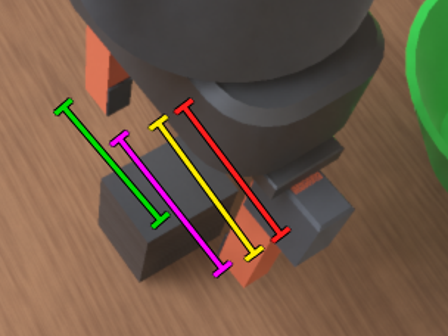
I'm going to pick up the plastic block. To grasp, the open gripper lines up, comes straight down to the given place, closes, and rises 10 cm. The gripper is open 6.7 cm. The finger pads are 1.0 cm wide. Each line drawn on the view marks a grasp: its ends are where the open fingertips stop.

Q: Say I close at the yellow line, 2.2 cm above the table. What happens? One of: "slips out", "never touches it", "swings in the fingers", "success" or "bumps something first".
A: success
